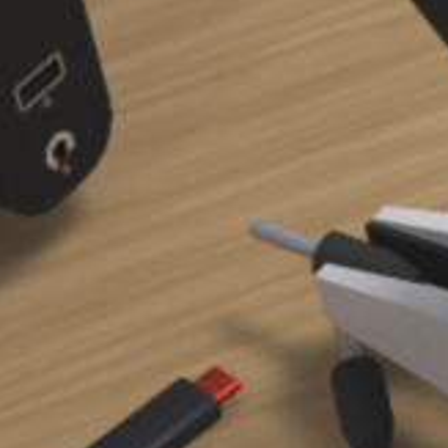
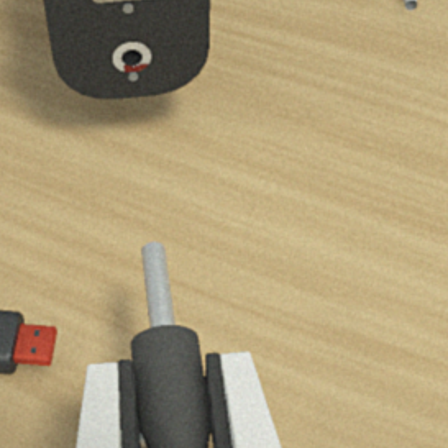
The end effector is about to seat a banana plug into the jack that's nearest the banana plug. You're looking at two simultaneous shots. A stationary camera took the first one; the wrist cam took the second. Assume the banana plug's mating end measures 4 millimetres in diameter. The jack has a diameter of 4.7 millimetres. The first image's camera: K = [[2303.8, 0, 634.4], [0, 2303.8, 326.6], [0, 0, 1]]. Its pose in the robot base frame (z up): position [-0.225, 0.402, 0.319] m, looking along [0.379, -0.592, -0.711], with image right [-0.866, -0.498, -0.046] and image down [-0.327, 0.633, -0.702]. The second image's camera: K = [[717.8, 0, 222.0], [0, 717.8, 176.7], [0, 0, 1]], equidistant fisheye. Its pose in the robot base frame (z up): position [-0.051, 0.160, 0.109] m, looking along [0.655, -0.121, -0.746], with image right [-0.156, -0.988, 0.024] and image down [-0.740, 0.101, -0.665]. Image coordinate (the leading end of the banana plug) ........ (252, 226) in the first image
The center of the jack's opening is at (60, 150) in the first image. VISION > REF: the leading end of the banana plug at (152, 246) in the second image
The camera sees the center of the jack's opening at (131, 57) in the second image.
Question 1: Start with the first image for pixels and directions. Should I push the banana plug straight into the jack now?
Yes. It's lined up and straight, so slide it straight in.
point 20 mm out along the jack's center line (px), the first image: (136, 179)
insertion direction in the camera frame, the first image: [-0.87, -0.33, 0.38]
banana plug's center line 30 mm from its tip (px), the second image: (174, 414)
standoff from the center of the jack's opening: 49.1 mm
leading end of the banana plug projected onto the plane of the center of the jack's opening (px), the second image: (132, 59)
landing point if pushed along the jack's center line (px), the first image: (60, 152)
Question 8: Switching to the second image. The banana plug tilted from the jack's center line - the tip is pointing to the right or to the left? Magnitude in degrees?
0°
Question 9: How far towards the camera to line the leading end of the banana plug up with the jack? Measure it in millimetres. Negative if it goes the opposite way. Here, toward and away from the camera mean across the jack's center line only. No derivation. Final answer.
+0.6
